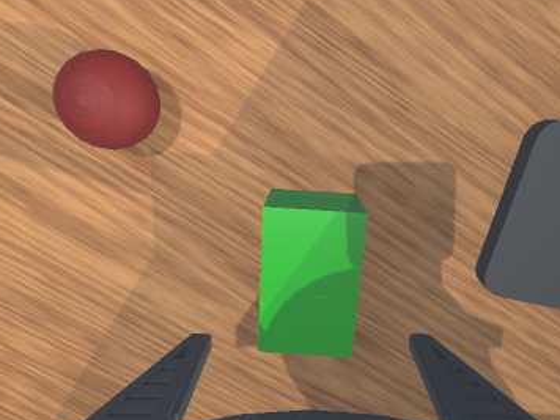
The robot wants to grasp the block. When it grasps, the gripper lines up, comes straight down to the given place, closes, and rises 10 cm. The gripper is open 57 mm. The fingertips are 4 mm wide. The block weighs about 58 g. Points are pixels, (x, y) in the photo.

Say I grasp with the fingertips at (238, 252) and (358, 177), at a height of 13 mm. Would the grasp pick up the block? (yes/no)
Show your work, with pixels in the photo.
Way in: clear.
The fingers overlap it by 17 mm from their tips.
They meet a corner or a slope.
That's too steep for friction to hold.
Answer: no
